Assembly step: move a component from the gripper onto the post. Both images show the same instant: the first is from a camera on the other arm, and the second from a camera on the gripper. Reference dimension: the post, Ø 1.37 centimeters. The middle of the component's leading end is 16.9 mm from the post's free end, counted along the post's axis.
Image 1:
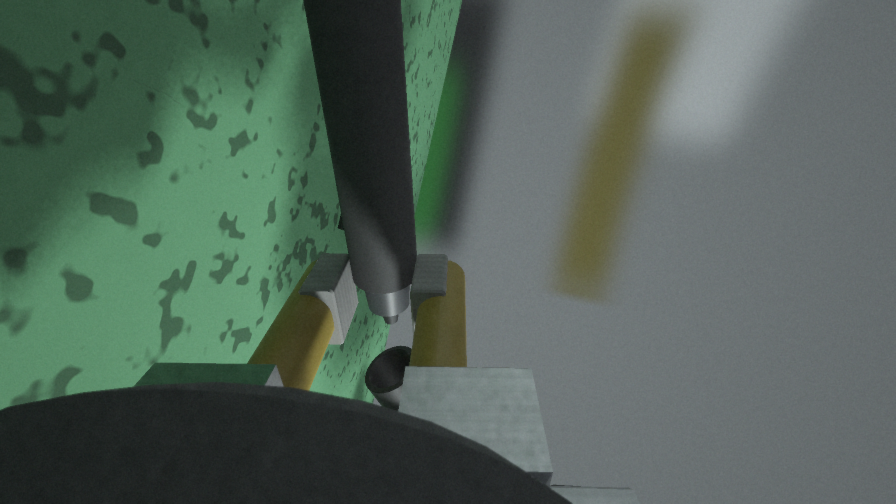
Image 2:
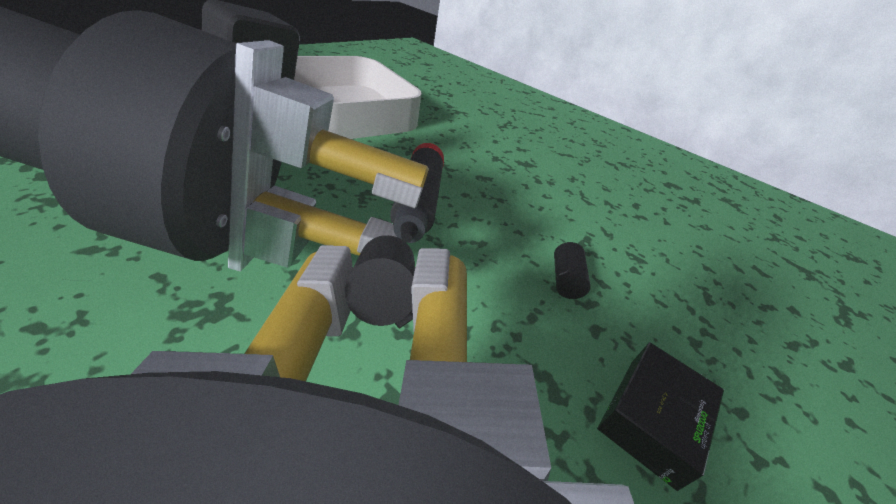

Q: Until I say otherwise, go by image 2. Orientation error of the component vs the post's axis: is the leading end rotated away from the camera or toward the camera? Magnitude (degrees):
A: away, 19.9°
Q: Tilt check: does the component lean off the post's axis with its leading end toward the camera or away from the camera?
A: away
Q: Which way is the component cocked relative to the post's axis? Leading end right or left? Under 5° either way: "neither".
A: neither
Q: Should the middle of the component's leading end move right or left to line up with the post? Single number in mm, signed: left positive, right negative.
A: -4.2
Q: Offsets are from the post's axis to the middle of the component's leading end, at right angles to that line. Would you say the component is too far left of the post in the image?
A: Yes
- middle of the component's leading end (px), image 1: (390, 367)
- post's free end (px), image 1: (391, 319)
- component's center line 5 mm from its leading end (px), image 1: (396, 377)
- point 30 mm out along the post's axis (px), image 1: (398, 383)
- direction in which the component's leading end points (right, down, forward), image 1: [-0.35, -0.78, -0.52]
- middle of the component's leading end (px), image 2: (387, 261)
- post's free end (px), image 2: (406, 238)
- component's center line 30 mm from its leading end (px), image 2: (381, 291)
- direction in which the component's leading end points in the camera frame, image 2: [-0.11, -0.23, 0.97]
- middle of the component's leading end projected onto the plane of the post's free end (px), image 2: (395, 237)
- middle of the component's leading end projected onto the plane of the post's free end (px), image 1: (385, 329)
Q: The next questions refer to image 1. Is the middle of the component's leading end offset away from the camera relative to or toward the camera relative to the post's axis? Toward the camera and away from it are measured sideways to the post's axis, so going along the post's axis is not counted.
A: toward
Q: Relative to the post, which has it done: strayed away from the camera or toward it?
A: toward
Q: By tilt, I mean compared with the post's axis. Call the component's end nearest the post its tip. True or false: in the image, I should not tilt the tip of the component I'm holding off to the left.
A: True
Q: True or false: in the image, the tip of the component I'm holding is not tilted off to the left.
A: False
